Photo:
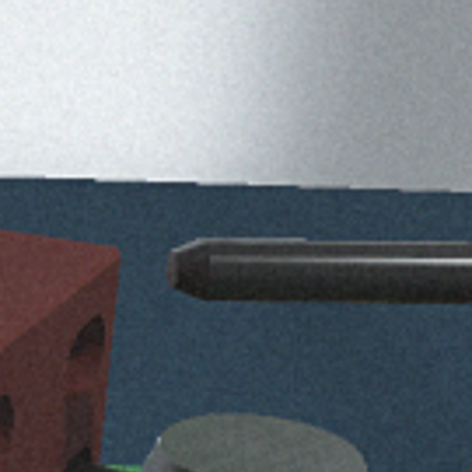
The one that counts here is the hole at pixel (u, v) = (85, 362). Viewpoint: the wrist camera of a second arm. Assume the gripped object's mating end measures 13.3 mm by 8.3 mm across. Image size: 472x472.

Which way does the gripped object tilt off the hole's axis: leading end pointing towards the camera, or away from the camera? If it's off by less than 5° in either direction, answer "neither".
Towards
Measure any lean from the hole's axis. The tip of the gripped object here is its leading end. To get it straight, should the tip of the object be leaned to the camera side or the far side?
Lean it 24° to the far side.
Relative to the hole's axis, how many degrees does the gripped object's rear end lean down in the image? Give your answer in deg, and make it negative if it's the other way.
-9
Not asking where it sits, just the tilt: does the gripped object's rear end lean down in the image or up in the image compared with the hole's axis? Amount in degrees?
Up, 9°
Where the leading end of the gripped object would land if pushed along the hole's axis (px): (80, 255)
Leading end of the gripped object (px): (171, 269)
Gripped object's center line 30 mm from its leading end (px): (390, 272)
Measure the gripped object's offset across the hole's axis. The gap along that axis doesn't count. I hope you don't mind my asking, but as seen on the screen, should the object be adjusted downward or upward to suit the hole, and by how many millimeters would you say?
Downward, 15.6 mm
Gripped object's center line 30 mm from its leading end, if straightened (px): (395, 304)
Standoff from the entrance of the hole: 13.4 mm
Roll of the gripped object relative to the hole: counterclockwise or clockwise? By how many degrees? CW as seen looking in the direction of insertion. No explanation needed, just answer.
Clockwise, 12°
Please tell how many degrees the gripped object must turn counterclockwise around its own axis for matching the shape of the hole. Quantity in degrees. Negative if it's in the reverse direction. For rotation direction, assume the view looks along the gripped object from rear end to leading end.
+12
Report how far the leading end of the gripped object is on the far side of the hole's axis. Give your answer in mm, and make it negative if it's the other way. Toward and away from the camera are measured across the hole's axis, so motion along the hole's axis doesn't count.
-13.0
